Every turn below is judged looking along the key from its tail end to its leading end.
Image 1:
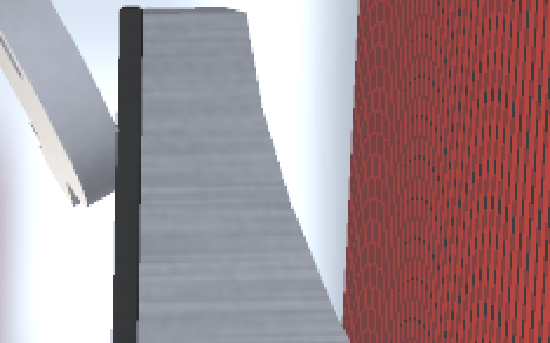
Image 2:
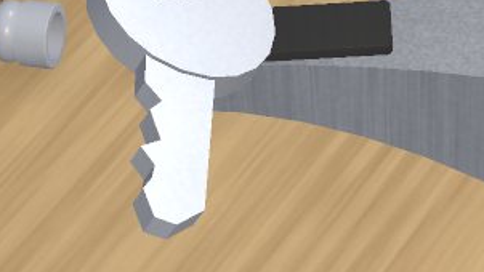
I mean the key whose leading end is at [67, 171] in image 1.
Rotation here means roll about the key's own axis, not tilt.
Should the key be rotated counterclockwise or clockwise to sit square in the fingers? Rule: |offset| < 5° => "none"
Clockwise

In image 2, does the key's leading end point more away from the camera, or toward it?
Toward
